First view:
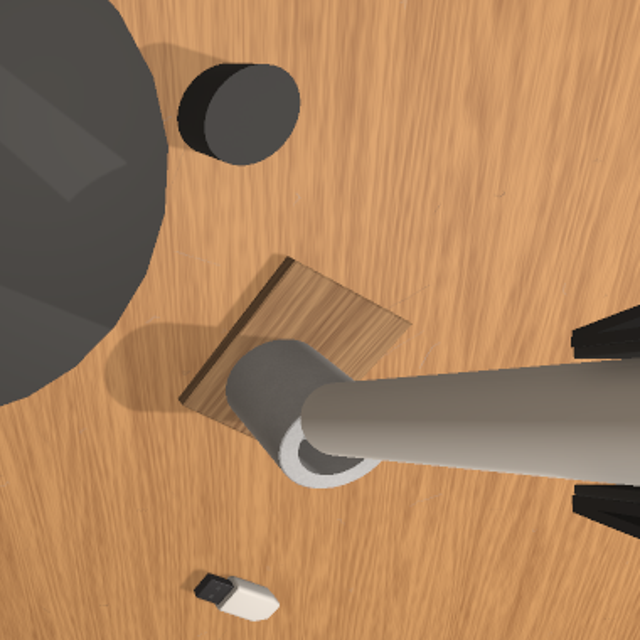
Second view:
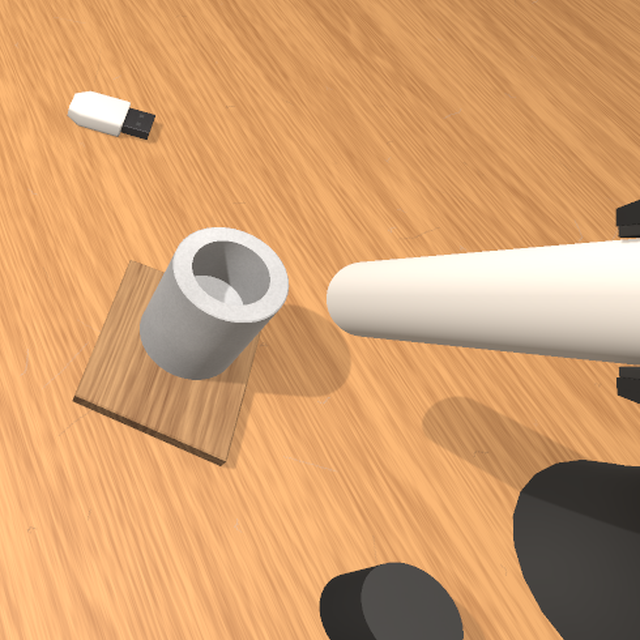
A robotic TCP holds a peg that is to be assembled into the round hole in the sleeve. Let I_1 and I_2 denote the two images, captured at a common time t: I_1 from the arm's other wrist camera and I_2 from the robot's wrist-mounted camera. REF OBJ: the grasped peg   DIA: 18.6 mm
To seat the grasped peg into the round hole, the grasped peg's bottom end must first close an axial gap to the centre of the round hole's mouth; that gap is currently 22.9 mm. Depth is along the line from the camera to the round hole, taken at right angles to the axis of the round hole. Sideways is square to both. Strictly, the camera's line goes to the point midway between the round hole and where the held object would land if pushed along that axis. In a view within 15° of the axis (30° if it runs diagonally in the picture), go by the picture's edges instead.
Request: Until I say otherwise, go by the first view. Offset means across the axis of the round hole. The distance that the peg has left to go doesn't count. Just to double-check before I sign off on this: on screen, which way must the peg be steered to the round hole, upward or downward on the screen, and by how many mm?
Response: Downward, 5 mm

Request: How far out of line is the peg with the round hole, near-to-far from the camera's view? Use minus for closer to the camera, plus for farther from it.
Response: -30 mm

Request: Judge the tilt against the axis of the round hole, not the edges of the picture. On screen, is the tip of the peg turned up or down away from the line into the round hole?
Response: down
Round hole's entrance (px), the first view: [337, 444]
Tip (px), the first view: [336, 419]
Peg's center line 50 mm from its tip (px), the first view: [522, 420]
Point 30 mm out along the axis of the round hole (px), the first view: [400, 507]
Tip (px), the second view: [363, 299]
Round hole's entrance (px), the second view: [230, 272]
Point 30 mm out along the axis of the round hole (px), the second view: [273, 209]
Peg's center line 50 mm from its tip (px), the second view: [548, 301]
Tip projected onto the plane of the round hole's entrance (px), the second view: [319, 340]
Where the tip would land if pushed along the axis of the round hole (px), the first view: [292, 378]

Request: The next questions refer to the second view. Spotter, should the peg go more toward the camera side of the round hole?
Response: No

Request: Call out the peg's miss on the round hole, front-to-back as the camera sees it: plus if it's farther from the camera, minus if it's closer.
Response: -2 mm
